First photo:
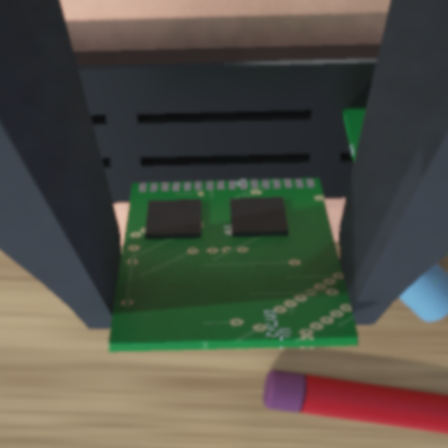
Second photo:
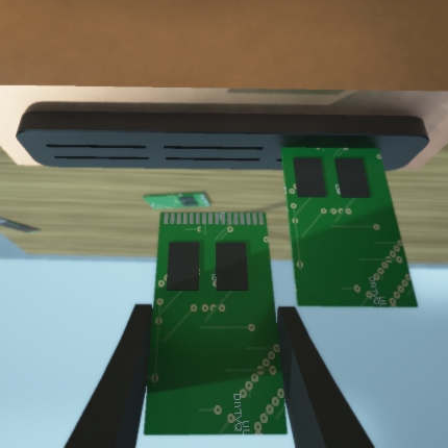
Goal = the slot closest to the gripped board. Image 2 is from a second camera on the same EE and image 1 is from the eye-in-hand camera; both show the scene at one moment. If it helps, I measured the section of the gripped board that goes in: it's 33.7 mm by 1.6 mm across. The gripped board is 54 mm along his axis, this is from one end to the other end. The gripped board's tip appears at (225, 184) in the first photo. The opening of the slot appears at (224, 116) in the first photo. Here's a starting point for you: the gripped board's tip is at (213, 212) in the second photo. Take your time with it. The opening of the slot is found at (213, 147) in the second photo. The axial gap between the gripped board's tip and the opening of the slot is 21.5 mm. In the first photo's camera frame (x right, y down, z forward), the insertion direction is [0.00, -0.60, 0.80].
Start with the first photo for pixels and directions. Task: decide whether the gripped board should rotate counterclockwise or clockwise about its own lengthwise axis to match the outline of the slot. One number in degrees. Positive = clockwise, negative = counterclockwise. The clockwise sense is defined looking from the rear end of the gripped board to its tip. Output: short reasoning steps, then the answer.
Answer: Across its tip, its midline runs from (132, 186) to (318, 181)
Matched to the slot, that would run from (132, 186) to (318, 181)
So it's rolled about 0°
Answer: 0
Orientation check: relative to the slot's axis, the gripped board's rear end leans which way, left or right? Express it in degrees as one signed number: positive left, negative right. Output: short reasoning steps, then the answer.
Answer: Tip at (225, 184)
50 mm back along its center line: (232, 330)
If it were straight, that would be at (230, 366)
The difference has a component of 3.4 px right
At about 7.15 px/mm, that's 3.4 / 7.15 = 0.5 mm
Its rear end leans asin(0.5 / 50) = 1° that way, so its tip points left
Answer: -1
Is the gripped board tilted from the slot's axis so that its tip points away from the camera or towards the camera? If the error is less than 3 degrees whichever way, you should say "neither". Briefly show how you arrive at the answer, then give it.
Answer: Tip at (225, 184)
50 mm back along its center line: (232, 330)
If it were straight, that would be at (230, 366)
The difference has a component of 34.3 px towards the camera
At about 5.48 px/mm, that's 34.3 / 5.48 = 6.3 mm
Its rear end leans asin(6.3 / 50) = 7° that way, so its tip points away from the camera
Answer: Away
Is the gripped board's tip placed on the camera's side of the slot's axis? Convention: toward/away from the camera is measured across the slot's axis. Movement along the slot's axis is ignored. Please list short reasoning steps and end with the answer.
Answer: The first photo: tip at (225, 184), slot at (224, 116)
The second photo: tip at (213, 212), slot at (213, 147)
Let g be the gap along the axis, d the offset away from the first photo's camera, and s the offset to the right in the first photo
s ≈ -0.1 mm
In the first photo it looks 12.1 mm out along the axis: 0.46 g + 0.89 d = 12.1
In the second photo it looks 20.6 mm out along the axis: 0.91 g + 0.42 d + 0.01 s = 20.6
Solving: g = 21.5 mm, d = 2.5 mm
Answer: No
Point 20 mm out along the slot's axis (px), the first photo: (225, 167)
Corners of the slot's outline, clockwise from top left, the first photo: (136, 113), (311, 109), (311, 119), (137, 123)
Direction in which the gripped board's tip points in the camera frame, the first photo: [-0.01, -0.49, 0.87]
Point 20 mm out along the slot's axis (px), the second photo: (213, 205)
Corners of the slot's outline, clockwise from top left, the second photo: (163, 145), (263, 147), (262, 149), (163, 148)
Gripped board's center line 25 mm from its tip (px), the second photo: (214, 299)
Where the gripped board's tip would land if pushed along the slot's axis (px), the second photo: (213, 151)
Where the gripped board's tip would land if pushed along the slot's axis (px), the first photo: (224, 128)
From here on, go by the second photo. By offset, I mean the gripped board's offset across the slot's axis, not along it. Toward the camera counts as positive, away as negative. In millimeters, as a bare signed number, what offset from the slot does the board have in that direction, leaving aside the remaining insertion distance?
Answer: -2.6
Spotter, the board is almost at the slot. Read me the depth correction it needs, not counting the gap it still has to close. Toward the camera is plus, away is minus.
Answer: +2.6 mm
